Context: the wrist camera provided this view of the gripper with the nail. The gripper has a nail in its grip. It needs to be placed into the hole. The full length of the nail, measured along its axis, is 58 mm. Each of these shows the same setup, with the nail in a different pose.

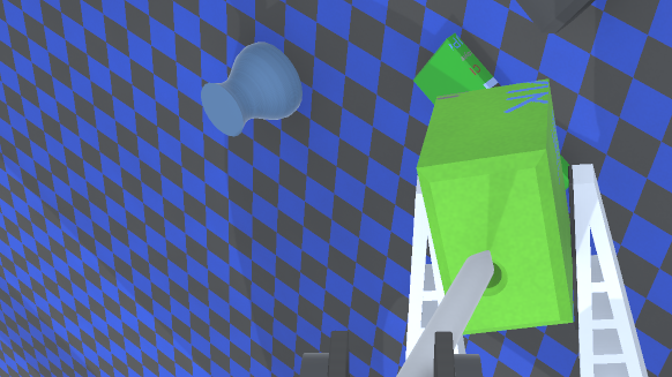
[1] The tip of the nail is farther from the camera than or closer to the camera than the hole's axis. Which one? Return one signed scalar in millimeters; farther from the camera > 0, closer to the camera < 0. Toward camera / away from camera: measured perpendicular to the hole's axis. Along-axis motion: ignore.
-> -4.8
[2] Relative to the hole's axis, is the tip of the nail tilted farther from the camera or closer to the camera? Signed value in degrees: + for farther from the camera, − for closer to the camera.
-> 6
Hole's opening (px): (485, 277)
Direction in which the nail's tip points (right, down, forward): [0.25, -0.40, 0.88]

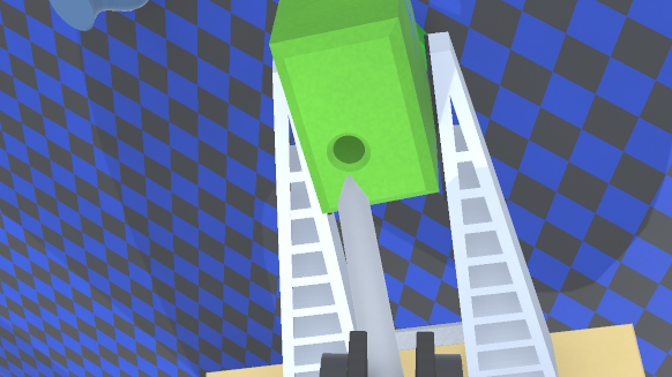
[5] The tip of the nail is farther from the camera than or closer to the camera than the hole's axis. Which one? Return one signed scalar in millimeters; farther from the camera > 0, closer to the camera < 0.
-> -1.5
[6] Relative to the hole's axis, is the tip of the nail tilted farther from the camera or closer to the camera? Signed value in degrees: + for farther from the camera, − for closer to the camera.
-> -4
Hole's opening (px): (348, 152)
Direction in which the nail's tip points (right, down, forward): [-0.15, -0.66, 0.74]

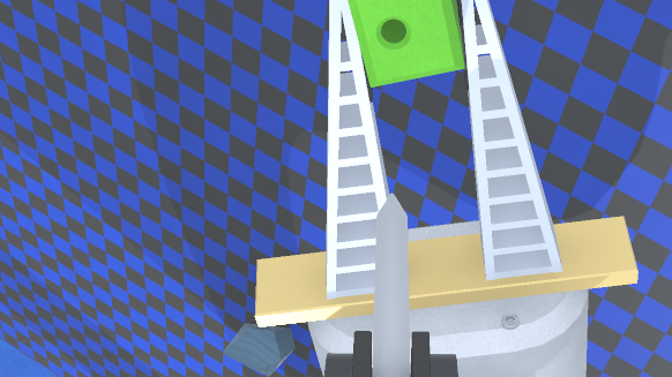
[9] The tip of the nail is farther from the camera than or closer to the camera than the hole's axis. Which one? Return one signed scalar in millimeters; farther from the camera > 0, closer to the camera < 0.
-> 0.2
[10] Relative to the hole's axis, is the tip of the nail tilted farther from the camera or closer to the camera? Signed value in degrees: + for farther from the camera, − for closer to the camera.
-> 0
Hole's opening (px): (393, 33)
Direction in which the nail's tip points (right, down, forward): [-0.02, -0.60, 0.80]

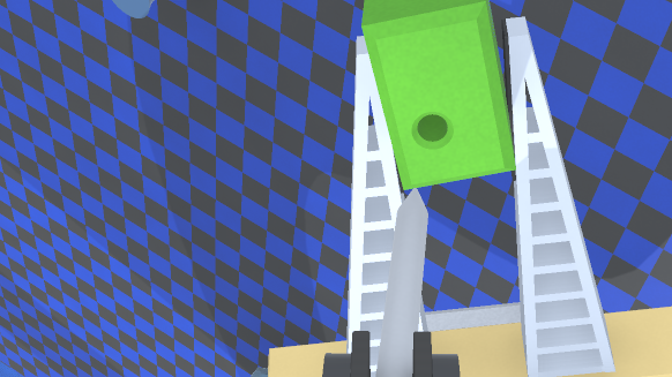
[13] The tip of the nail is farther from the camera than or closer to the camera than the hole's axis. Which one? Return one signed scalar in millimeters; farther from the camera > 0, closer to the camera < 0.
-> 0.1
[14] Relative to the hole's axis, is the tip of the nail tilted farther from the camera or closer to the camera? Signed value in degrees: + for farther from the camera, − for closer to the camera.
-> -1
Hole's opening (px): (432, 130)
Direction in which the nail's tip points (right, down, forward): [0.05, -0.62, 0.78]

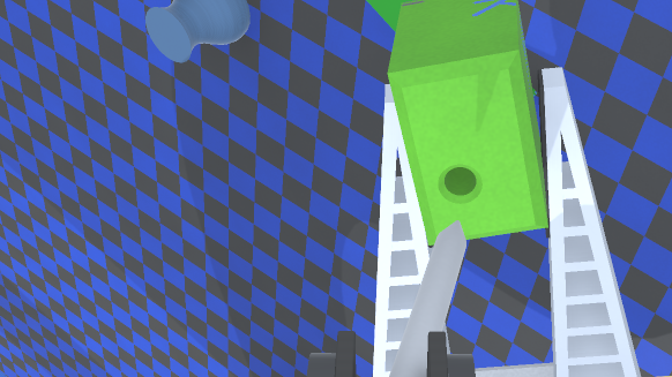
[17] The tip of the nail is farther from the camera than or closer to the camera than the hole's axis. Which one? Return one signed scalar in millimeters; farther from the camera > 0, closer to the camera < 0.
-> 3.6
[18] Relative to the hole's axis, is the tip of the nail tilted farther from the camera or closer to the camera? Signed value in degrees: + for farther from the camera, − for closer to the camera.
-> 4
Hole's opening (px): (460, 184)
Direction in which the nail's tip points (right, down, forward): [0.16, -0.51, 0.85]
